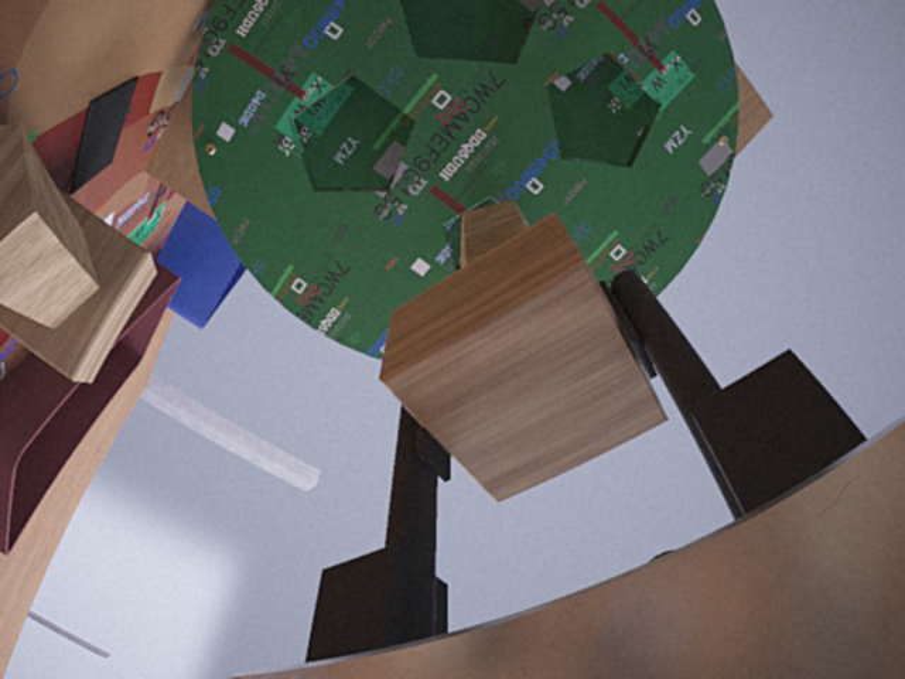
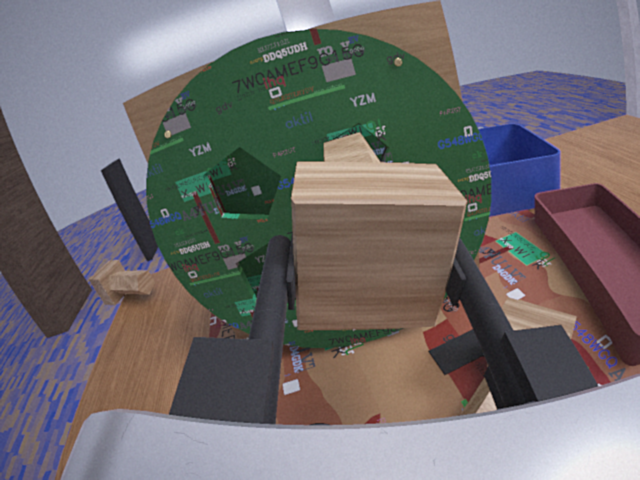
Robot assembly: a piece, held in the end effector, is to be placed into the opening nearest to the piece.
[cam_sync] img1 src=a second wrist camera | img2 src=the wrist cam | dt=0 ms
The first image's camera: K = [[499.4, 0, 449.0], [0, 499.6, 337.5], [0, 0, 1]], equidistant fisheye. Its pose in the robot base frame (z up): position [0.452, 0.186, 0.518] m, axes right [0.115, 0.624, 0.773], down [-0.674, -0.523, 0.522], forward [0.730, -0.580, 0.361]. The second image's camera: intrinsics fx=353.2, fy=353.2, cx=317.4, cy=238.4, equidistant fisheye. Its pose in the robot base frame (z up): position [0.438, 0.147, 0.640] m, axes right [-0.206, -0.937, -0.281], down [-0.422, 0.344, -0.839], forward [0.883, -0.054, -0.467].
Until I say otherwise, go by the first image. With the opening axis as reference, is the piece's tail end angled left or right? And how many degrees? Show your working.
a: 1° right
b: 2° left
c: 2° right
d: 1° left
Tip at (496, 238)
50 mm back along its center line: (510, 294)
If it were straight, that would be at (516, 296)
The difference has a component of 5.3 px left
At about 3.25 px/mm, that's 5.3 / 3.25 = 1.6 mm
Its tail end leans asin(1.6 / 50) = 2° that way, so its tip points right
Answer: b

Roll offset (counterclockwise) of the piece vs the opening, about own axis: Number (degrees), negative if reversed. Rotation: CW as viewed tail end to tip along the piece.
-16

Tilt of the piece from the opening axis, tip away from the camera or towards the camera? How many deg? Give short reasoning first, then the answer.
If it were straight, the piece would be seen about 22° from end-on
It's seen about 21° from end-on
Its tail end leans 22 - 21 = 1° towards the camera, so its tip points away from the camera
Answer: away, 1°

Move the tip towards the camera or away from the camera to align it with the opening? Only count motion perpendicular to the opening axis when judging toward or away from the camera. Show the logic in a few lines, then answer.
The first image: tip at (496, 238), opening at (486, 241)
The second image: tip at (348, 160), opening at (356, 156)
Let g be the gap along the axis, d the offset away from the first image's camera, and s the offset to the right in the first image
s ≈ 4.3 mm
In the first image it looks 0.2 mm out along the axis: 0.37 g + 0.93 d - 0.03 s = 0.2
In the second image it looks 1.5 mm out along the axis: 0.29 g - 0.81 d - 0.52 s = 1.5
Solving: g = 6.6 mm, d = -2.3 mm
Answer: away
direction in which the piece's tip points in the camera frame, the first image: [0.00, -0.52, 0.85]
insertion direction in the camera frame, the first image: [-0.04, -0.53, 0.85]
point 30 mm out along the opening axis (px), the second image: (361, 172)
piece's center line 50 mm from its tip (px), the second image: (358, 198)
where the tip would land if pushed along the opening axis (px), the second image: (348, 157)
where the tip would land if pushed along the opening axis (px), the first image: (494, 233)
